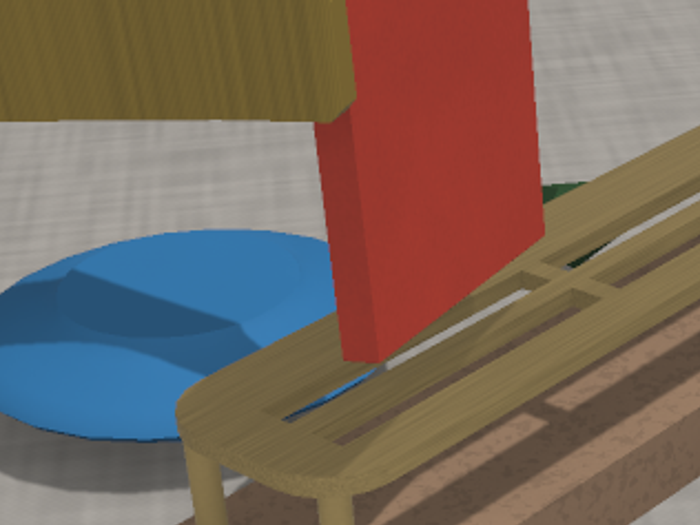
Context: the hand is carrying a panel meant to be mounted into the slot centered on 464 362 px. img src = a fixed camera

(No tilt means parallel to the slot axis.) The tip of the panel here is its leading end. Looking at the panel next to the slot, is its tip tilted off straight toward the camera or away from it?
Its tip is tilted off toward the camera.

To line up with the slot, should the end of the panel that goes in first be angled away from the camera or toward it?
away

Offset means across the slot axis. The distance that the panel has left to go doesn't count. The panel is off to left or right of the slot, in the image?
Left

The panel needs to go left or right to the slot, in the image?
Right

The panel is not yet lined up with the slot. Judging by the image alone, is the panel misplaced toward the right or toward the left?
Toward the left

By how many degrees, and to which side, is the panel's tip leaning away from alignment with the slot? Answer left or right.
2 degrees, right

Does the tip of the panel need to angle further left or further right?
Further left

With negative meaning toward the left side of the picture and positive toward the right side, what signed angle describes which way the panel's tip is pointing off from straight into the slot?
+2°

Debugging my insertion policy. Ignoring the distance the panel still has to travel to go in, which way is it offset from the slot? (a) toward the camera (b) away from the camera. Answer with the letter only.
a

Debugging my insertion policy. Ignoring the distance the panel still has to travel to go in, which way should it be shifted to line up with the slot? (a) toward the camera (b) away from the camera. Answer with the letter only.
b

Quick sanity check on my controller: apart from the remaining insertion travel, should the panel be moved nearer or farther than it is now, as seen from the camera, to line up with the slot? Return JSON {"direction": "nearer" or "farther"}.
{"direction": "farther"}
